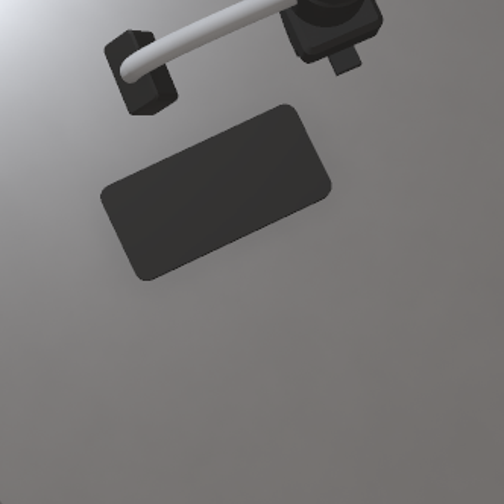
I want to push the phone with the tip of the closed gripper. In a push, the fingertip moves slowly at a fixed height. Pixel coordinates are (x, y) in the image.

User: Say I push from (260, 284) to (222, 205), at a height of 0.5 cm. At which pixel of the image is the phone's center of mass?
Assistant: (216, 192)

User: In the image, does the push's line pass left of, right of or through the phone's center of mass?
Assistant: Through it

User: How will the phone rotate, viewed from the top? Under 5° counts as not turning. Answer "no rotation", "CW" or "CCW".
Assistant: no rotation
